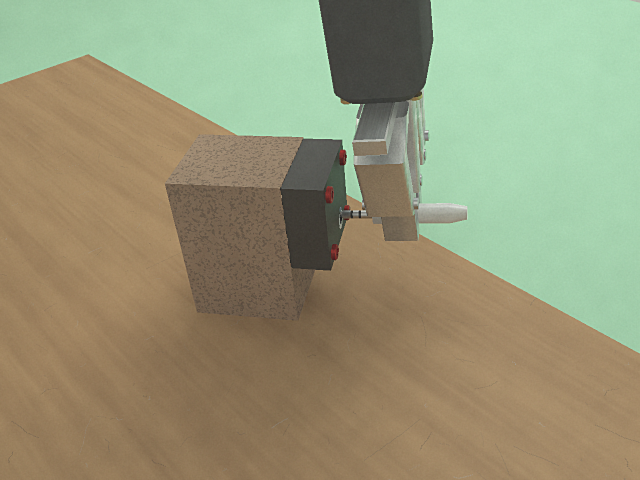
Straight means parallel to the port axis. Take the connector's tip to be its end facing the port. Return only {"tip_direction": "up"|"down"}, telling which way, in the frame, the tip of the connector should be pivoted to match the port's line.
{"tip_direction": "up"}
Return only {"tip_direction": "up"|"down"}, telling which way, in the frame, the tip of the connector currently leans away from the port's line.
{"tip_direction": "down"}
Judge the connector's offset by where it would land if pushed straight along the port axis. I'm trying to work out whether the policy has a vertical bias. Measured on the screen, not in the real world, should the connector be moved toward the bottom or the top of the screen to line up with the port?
Bottom
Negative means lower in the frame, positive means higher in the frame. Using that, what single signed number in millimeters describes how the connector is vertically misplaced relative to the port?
+2.0 mm
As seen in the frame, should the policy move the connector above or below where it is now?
Below
